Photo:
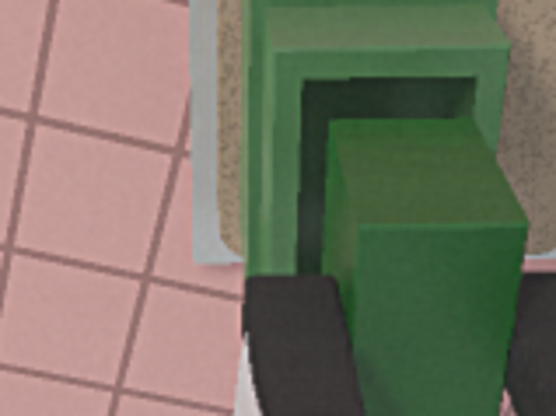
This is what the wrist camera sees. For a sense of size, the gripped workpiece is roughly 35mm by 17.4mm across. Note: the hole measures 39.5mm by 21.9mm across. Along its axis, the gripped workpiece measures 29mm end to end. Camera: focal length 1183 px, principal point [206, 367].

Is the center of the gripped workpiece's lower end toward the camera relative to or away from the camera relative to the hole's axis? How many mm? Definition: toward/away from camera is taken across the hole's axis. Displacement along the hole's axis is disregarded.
away, 0.4 mm
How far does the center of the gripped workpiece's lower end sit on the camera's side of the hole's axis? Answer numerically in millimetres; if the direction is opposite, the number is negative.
-0.4
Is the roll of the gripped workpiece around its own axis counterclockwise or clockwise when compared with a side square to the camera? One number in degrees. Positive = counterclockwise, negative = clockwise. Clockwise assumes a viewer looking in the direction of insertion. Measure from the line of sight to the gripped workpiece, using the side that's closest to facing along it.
-19
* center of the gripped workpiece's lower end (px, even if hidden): [389, 247]
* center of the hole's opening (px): [379, 221]
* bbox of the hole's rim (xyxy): [292, 75, 477, 347]
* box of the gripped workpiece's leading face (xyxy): [320, 119, 468, 359]
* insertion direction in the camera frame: [-0.01, -0.54, 0.84]
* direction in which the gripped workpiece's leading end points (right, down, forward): [-0.01, -0.54, 0.84]
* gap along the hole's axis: 7.2 mm
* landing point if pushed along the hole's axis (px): [382, 222]
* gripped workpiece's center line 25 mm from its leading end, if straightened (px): [421, 350]
